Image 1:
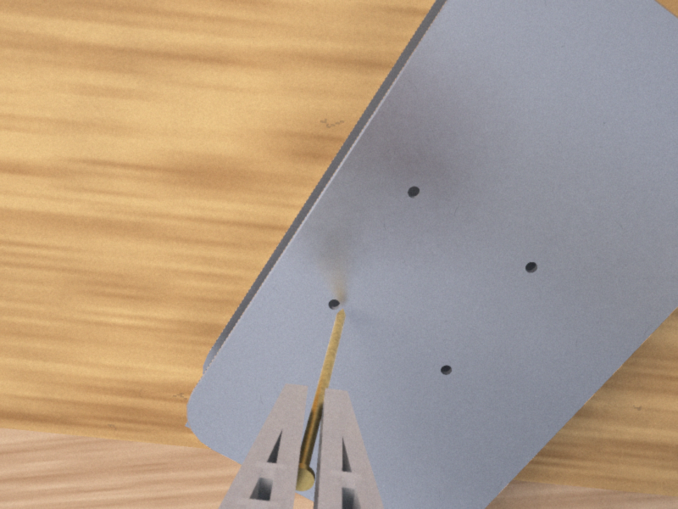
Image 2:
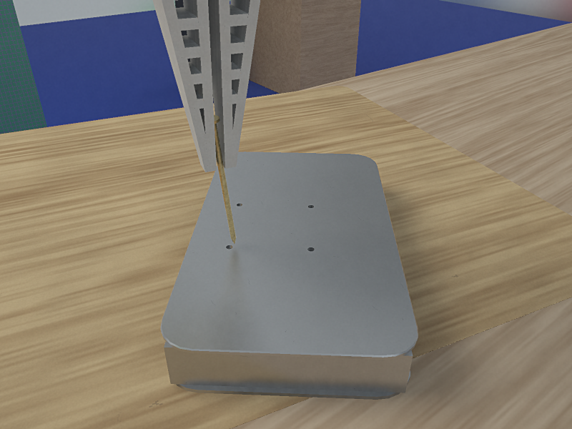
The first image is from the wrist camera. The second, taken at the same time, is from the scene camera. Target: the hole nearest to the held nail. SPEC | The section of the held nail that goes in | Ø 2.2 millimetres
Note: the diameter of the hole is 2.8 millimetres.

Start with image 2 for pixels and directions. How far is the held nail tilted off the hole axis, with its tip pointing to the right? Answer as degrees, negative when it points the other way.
4.8
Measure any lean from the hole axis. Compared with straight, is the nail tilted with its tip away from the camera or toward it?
It's tilted with its tip away from the camera.
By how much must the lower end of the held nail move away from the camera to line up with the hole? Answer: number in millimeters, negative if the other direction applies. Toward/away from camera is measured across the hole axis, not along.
-0.3
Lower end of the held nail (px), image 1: (342, 308)
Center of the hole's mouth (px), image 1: (334, 304)
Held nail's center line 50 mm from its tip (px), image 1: (306, 449)
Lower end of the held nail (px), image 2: (234, 243)
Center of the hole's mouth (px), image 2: (229, 247)
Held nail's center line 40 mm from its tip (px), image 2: (219, 160)
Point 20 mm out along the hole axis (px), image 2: (226, 206)
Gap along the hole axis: 1.3 mm
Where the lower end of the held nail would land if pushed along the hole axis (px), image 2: (234, 246)
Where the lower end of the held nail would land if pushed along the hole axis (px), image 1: (342, 306)
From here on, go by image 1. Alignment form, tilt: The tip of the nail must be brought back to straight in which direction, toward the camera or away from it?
The tip must be brought back 2.3° away from the camera.
